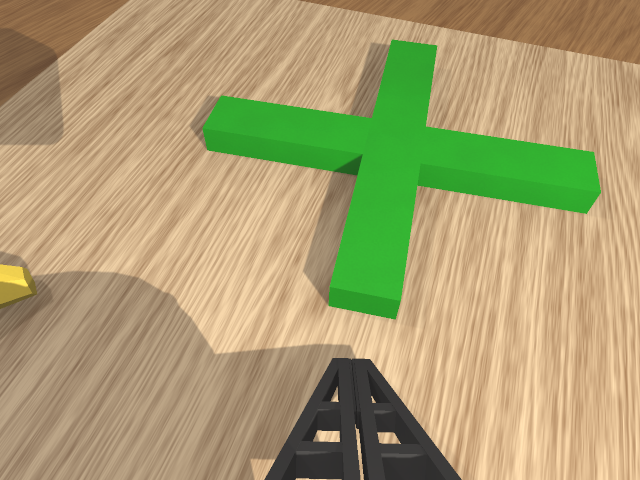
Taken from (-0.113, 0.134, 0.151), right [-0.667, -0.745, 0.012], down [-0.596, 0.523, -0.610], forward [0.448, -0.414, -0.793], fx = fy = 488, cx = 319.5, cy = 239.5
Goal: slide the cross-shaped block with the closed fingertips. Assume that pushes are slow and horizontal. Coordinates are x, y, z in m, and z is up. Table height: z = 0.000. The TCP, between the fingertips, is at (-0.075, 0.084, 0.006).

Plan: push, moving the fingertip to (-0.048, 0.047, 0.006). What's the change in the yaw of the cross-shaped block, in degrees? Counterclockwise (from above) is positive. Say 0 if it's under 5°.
0
